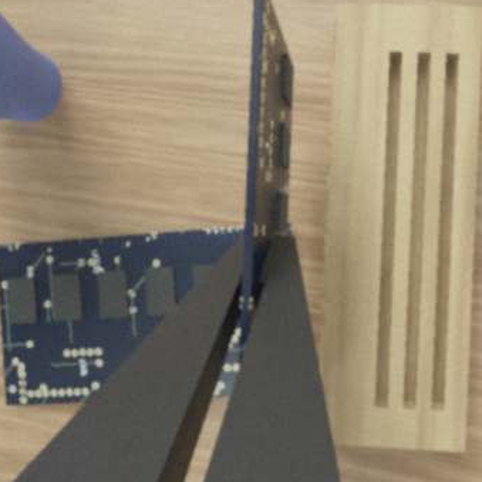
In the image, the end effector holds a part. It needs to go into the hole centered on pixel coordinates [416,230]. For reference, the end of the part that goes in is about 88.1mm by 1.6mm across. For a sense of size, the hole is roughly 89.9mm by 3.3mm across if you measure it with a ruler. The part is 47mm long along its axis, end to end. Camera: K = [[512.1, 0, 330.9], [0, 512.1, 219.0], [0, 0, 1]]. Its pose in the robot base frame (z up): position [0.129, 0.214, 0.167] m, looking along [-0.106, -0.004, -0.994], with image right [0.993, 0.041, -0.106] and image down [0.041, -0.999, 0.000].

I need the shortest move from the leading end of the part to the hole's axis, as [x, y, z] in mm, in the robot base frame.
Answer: [32.9, 4.8, -2.4]
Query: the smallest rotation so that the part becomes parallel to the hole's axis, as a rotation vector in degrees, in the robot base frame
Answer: [0, 0, 0]
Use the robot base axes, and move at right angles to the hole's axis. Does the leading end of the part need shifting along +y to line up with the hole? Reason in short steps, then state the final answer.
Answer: Move right ≈ 33.2 mm, along [1.00, 0.04, -0.07]
Move down in the image ≈ -3.5 mm, along [0.04, -1.00, 0.00]
y: 33.2 × 0.04 + -3.5 × -1.0 = 4.8 mm
Final answer: yes
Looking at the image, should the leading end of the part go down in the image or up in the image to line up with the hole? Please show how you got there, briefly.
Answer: Leading end at [284, 245], hole at [416, 230]
Gap along the axis ≈ 2.7 mm
Pushed straight in, it lands at [285, 244]
Its miss has a component of 13.7 px down in the image
Scale that way ≈ 3.96 px/mm
Offset = 13.7 / 3.96 = 3.5 mm
Final answer: up
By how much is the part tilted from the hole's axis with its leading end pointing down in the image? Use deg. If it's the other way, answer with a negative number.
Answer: 0
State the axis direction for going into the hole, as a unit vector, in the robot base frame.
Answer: [-0.07, 0.00, -1.00]
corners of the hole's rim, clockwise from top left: [417, 54], [430, 54], [416, 407], [402, 406]
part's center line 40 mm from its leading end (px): [255, 257]
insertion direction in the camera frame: [0.03, 0.00, 1.00]
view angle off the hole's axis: 8 deg
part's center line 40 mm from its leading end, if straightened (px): [254, 257]
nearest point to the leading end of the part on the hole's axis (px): [418, 231]
